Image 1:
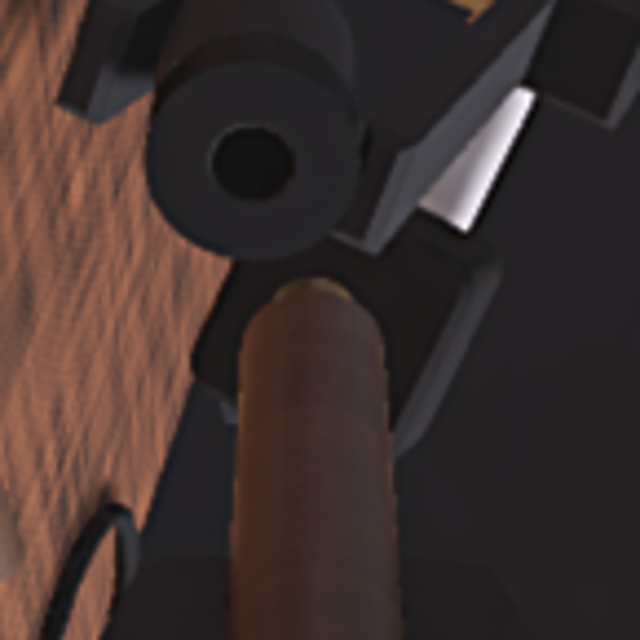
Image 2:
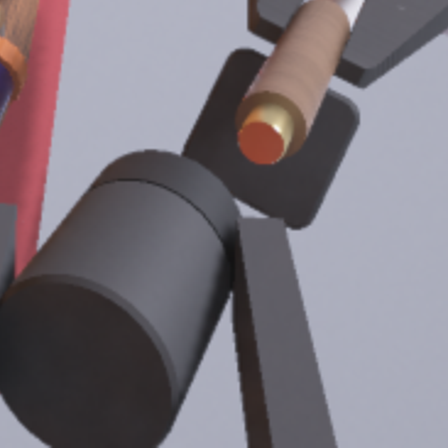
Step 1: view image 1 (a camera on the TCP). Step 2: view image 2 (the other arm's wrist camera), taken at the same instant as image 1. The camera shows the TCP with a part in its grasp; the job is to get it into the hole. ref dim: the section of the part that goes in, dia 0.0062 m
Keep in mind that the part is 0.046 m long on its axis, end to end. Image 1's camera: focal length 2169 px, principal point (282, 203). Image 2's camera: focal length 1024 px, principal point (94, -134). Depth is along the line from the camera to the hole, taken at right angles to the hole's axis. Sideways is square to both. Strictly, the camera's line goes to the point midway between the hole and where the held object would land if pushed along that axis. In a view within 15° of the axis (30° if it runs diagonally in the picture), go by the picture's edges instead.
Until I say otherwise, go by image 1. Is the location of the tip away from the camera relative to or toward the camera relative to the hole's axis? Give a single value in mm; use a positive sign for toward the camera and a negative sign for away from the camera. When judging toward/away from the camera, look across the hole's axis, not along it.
0

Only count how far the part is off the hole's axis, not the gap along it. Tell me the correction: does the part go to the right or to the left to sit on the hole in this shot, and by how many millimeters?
To the left, 5 millimeters

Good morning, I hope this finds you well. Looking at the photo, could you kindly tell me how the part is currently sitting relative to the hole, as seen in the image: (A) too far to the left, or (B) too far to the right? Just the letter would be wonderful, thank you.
B
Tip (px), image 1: (312, 314)
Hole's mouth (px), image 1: (252, 164)
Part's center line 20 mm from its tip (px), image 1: (313, 467)
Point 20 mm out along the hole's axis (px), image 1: (246, 275)
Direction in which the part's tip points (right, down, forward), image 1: [0.01, -0.42, 0.91]
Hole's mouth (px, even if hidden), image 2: (164, 228)
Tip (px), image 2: (261, 142)
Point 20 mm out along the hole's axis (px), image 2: (215, 145)
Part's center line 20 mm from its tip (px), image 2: (291, 83)
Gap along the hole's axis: 27 mm
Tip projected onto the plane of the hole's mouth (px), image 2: (203, 254)
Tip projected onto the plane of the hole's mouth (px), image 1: (310, 159)
